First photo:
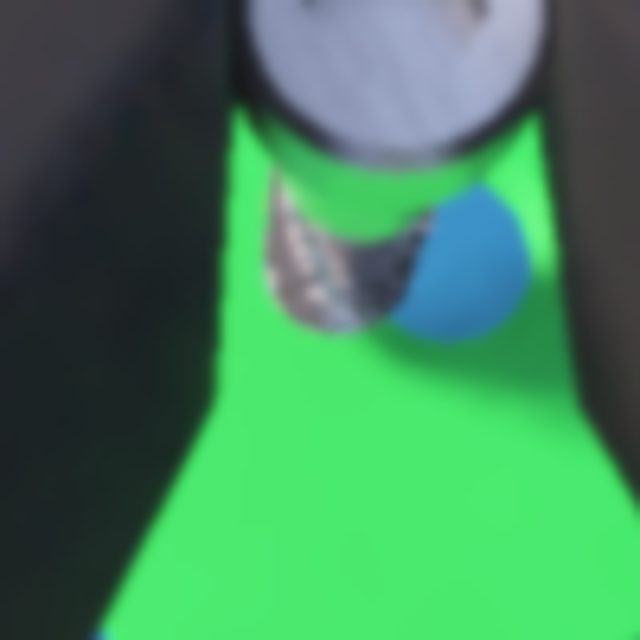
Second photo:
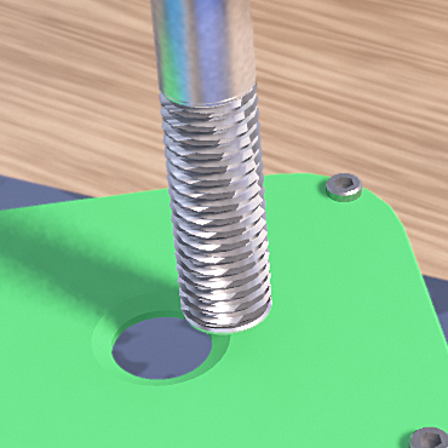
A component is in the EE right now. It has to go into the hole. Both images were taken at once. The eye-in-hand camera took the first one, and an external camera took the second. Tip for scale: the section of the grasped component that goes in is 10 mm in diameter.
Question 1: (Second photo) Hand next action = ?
Tilt the component's back end 4.1 degrees to the near side, pivoting on its tip. Move the component 7 mm left and 1 mm to the far side. Then slide it straight in.
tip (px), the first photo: (337, 259)
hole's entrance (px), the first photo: (447, 251)
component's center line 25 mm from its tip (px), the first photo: (359, 165)
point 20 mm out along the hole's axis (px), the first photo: (461, 159)
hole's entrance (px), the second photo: (160, 337)
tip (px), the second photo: (226, 308)
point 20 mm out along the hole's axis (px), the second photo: (147, 192)
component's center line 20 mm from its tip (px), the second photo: (213, 151)
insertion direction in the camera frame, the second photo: [0.06, 0.79, 0.60]
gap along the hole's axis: 5 mm
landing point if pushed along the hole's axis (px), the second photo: (228, 340)
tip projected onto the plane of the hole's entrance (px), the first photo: (337, 278)
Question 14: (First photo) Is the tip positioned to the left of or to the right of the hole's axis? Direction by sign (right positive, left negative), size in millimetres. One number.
-7
